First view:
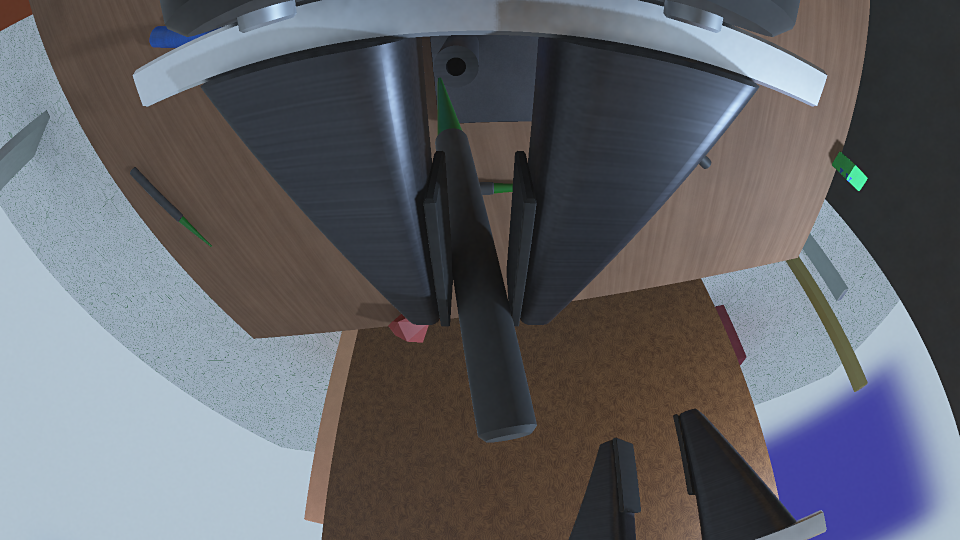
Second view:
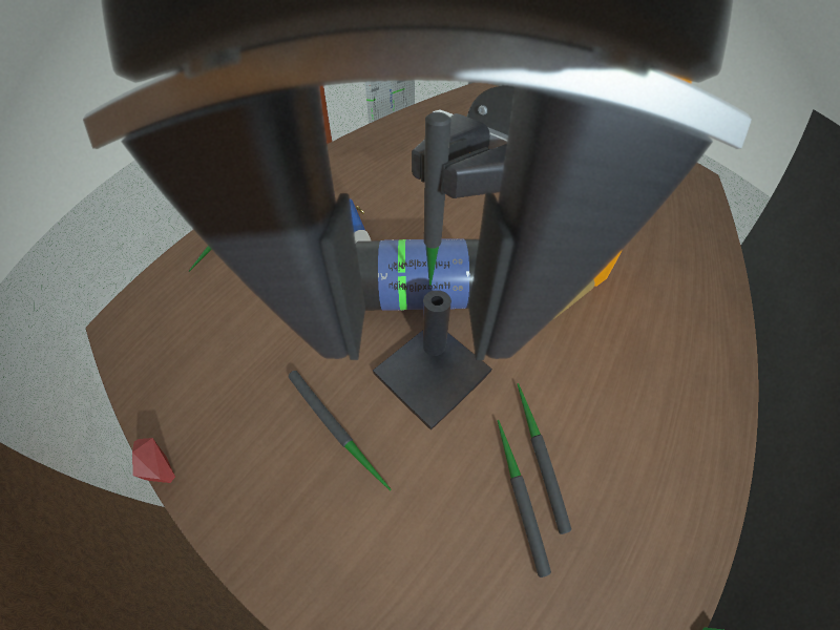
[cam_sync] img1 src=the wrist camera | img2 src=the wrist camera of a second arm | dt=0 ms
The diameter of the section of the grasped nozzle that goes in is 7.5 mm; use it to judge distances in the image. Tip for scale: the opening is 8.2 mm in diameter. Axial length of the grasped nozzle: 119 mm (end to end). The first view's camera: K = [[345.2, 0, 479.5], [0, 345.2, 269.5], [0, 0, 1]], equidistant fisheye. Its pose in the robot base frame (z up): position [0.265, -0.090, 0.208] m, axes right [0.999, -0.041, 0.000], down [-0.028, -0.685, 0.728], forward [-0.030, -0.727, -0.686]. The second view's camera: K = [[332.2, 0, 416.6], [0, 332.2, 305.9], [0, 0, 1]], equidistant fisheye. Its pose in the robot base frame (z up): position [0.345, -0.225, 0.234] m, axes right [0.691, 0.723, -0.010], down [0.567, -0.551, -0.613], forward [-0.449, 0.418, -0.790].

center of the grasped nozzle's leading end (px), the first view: (439, 79)
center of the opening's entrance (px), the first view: (455, 66)
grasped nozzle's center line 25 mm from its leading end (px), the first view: (445, 108)
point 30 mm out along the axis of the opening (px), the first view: (450, 86)
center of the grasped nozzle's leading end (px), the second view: (430, 283)
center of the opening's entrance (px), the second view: (437, 300)
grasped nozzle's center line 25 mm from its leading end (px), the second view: (431, 262)
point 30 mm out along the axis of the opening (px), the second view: (439, 268)
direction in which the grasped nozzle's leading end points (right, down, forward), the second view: [0.01, 0.43, 0.90]
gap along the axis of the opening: 13.5 mm
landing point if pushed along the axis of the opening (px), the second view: (429, 297)
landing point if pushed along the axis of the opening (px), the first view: (443, 71)

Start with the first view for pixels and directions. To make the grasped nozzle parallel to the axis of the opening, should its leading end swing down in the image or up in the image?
down

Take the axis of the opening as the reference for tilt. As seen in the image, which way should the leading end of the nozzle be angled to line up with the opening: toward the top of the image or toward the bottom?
bottom

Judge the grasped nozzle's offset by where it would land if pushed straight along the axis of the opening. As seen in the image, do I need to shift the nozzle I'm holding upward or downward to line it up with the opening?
upward

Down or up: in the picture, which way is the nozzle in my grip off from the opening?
down

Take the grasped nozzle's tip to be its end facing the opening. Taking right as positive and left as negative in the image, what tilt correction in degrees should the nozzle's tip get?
9°

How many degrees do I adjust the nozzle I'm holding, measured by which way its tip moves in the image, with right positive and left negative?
9°
